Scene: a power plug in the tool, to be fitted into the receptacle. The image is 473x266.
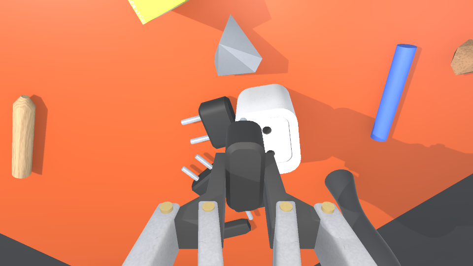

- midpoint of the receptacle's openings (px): (268, 142)
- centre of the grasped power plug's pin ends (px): (243, 134)
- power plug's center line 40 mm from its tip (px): (244, 179)
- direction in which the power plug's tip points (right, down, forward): [0.00, -0.50, 0.87]
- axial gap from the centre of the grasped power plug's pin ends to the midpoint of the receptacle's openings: 21.0 mm
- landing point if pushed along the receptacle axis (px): (243, 118)
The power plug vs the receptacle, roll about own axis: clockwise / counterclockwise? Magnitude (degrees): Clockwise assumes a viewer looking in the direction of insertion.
clockwise, 10.7°
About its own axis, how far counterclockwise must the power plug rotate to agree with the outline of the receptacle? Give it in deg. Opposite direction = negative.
10.7
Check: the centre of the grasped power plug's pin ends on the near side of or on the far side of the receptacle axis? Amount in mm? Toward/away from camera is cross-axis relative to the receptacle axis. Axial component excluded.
near side, 19.1 mm
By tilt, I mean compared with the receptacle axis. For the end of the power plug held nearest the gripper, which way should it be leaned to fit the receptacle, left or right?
left
